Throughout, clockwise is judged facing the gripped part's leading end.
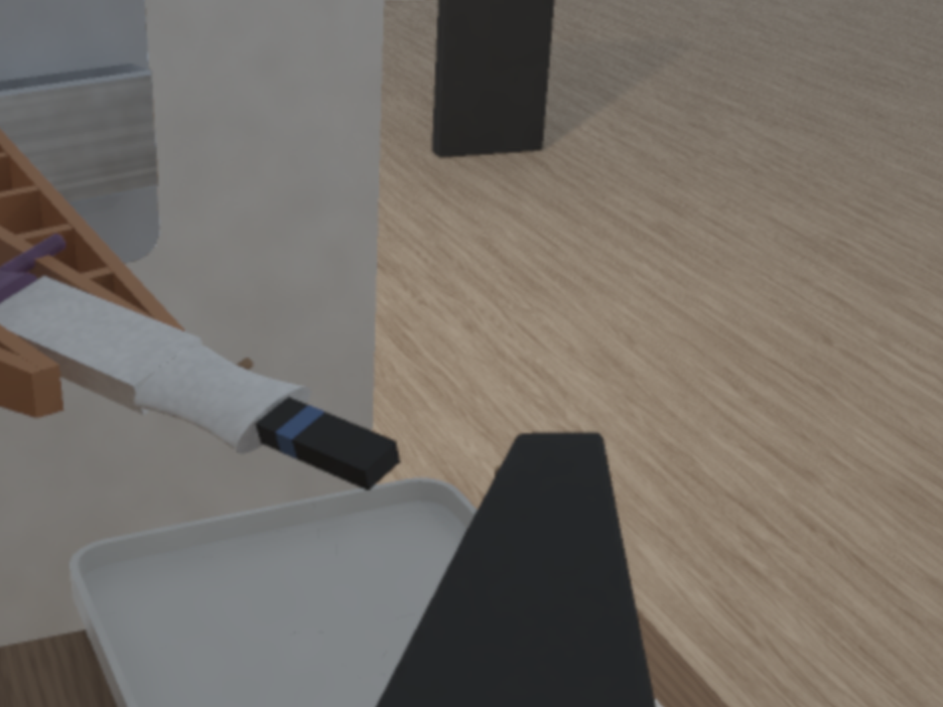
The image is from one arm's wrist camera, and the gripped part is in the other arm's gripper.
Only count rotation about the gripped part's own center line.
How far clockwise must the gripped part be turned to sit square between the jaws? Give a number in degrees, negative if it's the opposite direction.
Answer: 15.2
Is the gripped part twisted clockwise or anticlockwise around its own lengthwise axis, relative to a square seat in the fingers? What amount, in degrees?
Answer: Anticlockwise, 15.2°
